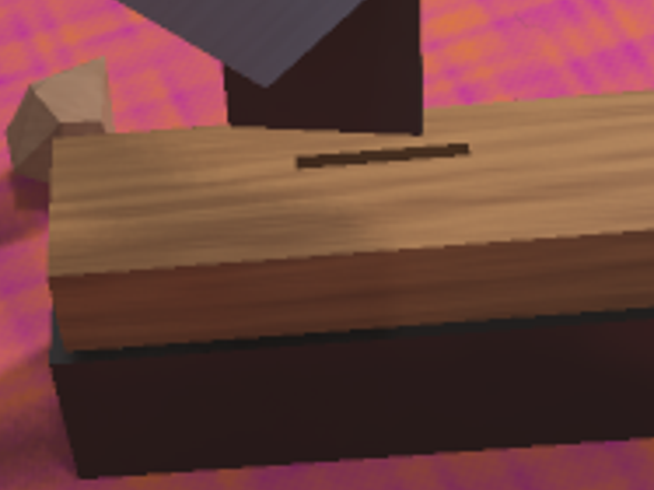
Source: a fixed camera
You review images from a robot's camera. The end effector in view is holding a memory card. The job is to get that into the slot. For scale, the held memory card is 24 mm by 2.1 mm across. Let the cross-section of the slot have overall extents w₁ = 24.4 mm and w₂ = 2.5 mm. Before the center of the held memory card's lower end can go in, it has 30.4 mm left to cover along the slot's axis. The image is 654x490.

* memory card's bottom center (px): (325, 126)
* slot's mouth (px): (382, 155)
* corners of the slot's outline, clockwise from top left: (295, 156), (468, 142), (470, 155), (295, 169)
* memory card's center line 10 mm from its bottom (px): (321, 65)
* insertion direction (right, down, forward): [0.09, 0.63, 0.77]
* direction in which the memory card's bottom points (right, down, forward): [0.07, 0.65, 0.75]
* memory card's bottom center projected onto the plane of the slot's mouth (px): (341, 287)
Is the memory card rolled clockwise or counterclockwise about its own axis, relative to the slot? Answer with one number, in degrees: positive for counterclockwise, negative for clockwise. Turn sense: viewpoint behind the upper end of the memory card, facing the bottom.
-9
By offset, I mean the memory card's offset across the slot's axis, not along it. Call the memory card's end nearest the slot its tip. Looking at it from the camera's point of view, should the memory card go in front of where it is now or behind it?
behind
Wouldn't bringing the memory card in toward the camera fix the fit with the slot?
No
